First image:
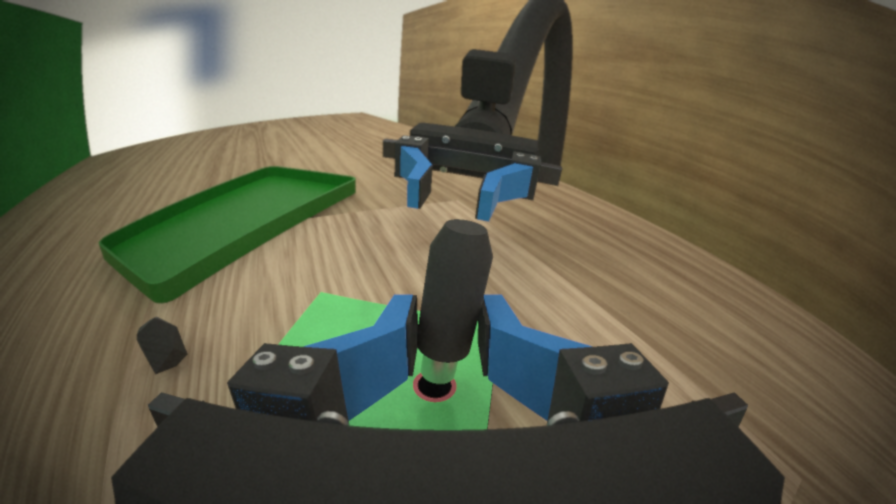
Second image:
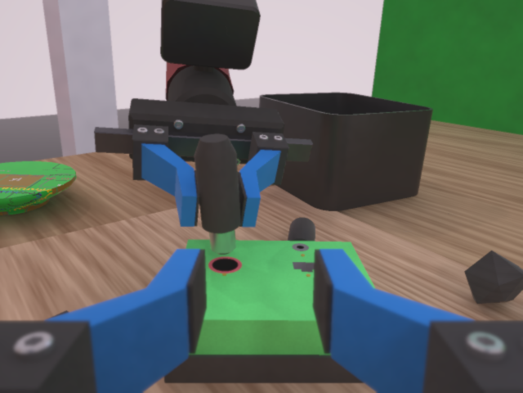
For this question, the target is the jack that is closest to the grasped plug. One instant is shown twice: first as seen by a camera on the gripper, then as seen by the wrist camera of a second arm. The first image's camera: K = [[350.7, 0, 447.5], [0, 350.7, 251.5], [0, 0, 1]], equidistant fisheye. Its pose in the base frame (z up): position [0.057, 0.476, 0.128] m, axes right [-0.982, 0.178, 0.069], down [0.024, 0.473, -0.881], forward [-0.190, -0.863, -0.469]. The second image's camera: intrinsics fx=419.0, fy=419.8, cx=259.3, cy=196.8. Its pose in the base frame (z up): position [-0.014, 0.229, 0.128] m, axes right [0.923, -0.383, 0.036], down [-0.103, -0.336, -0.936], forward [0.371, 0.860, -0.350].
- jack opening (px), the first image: (434, 385)
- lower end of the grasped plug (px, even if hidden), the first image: (437, 374)
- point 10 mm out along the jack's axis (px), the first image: (435, 366)
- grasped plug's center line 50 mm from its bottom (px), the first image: (463, 241)
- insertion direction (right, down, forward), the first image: [-0.07, 0.88, 0.47]
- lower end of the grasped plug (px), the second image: (223, 249)
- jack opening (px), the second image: (225, 264)
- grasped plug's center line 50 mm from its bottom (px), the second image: (214, 147)
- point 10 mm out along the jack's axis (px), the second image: (225, 245)
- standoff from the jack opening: 0.72 cm
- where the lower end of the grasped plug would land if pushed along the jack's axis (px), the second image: (223, 263)
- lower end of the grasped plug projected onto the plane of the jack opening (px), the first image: (436, 388)
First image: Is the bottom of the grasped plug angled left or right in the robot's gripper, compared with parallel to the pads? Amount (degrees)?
left, 9°
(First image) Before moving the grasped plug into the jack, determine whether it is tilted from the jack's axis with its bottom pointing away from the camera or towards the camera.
towards
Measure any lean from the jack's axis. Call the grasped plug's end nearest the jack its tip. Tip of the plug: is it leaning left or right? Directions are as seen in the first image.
Left.
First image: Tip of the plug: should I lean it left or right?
Right.
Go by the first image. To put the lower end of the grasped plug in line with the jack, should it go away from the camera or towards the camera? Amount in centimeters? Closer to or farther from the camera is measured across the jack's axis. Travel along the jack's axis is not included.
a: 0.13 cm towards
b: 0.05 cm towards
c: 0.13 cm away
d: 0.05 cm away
c
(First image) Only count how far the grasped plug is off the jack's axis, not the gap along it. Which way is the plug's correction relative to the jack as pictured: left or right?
Left
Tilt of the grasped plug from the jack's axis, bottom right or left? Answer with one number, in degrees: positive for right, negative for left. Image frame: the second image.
5
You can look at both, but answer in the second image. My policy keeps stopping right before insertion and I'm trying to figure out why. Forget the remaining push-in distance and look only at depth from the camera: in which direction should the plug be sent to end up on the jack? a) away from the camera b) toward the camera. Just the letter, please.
b
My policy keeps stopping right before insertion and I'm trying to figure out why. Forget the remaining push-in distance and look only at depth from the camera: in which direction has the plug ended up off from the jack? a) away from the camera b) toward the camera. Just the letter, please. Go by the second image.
a
